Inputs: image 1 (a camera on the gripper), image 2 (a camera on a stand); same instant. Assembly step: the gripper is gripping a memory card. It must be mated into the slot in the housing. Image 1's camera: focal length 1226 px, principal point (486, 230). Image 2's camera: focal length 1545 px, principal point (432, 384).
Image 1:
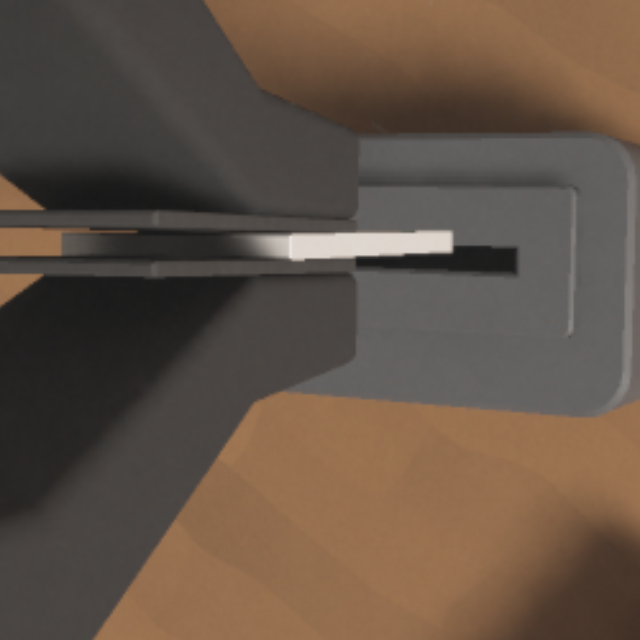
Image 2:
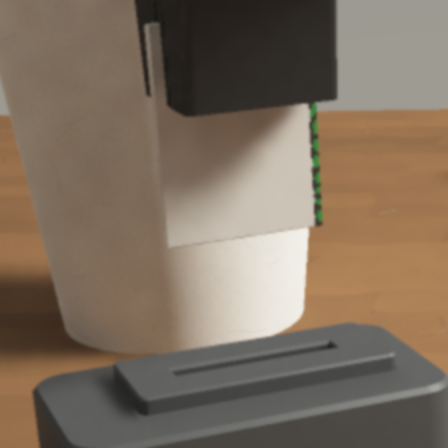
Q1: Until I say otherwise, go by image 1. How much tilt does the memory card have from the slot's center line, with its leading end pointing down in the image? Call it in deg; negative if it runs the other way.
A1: -1.4
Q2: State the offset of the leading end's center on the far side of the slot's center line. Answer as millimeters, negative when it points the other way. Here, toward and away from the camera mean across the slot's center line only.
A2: -1
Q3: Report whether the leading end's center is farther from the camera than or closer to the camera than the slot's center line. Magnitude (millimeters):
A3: 1 mm closer
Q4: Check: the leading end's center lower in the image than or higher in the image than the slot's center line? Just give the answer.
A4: higher
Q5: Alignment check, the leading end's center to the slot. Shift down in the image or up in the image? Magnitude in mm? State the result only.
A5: 2 mm down
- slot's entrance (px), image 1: (420, 257)
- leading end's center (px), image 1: (352, 240)
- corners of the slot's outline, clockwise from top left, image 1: (332, 241), (515, 247), (514, 273), (331, 266)
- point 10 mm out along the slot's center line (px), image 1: (383, 257)
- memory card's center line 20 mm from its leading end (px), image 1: (249, 243)
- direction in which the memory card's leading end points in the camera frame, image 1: [0.39, -0.01, 0.92]
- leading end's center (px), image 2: (245, 235)
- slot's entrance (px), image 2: (254, 357)
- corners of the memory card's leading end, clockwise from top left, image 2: (164, 245), (317, 222), (322, 225), (168, 249)
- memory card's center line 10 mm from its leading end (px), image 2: (240, 169)
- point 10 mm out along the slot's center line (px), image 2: (249, 294)
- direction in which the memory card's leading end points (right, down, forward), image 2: [0.02, 0.93, 0.37]
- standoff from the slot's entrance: 19 mm
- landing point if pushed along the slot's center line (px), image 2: (254, 353)
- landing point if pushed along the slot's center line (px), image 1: (425, 242)
